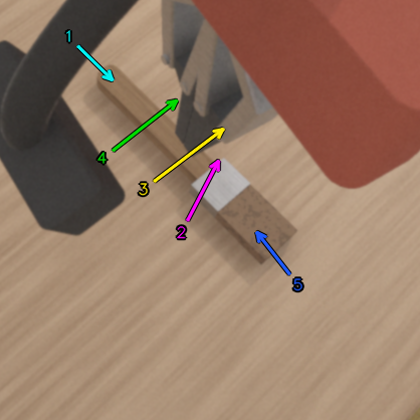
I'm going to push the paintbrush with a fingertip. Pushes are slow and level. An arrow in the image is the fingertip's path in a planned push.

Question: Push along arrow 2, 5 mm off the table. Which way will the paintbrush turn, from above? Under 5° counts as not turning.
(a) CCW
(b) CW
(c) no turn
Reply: a

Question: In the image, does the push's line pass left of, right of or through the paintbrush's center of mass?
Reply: Right of it

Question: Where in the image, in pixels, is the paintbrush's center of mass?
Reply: (198, 166)
